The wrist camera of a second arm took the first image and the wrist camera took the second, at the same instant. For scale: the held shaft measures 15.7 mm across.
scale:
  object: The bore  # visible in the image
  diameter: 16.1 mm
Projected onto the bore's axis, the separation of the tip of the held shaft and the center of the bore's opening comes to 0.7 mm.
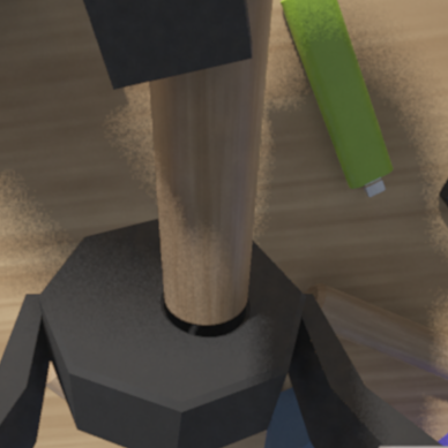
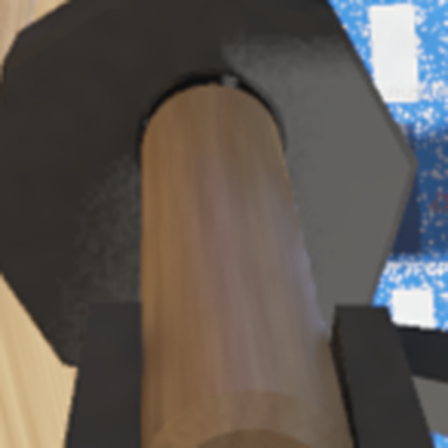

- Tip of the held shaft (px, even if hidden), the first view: (205, 301)
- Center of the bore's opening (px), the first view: (205, 303)
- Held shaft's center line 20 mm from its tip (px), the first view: (206, 217)
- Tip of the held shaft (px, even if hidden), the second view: (210, 146)
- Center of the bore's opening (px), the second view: (210, 144)
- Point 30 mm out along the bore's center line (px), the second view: (220, 228)
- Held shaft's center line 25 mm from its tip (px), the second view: (221, 237)
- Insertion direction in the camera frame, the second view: [0.02, -0.40, 0.92]
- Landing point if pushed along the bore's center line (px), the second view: (210, 144)
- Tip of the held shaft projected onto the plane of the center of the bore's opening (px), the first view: (205, 303)
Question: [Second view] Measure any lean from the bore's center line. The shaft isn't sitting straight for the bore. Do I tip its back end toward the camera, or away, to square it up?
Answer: Toward
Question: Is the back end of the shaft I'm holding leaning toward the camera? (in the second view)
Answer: No.
